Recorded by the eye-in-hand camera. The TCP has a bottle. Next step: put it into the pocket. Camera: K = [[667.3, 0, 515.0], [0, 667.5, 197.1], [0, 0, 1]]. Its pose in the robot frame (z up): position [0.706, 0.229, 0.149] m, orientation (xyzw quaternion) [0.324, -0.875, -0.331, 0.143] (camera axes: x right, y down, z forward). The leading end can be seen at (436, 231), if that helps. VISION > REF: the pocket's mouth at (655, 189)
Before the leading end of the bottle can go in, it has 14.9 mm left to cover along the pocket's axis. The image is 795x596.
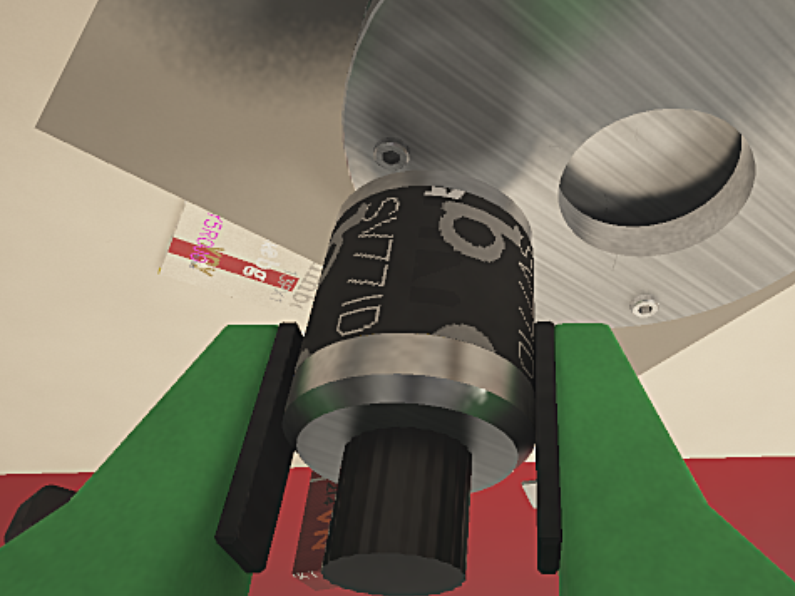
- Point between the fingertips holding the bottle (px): (420, 342)
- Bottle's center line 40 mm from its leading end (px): (400, 519)
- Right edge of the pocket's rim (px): (754, 178)
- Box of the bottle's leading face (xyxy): [352, 170, 518, 282]
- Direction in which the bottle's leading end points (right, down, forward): [0.01, -0.71, 0.71]
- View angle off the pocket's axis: 44 degrees
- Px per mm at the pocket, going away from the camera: 4.4
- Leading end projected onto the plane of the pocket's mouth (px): (440, 166)
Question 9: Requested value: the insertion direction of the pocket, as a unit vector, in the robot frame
[0.00, 0.00, -1.00]
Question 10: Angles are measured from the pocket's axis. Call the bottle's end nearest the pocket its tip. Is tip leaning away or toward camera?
toward
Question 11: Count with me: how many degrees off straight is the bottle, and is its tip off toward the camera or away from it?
3 degrees, toward the camera.
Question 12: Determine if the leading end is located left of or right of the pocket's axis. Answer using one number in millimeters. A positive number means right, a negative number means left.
-35.0
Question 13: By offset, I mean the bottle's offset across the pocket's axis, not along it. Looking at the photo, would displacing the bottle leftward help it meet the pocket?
No
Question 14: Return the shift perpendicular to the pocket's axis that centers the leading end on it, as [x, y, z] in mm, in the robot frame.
[-31.1, -19.2, 0.0]
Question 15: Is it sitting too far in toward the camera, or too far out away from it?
Too far in toward the camera
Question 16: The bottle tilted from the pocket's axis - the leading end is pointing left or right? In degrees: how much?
Right, 3 degrees
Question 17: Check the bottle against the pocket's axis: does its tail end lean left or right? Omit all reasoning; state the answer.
Left
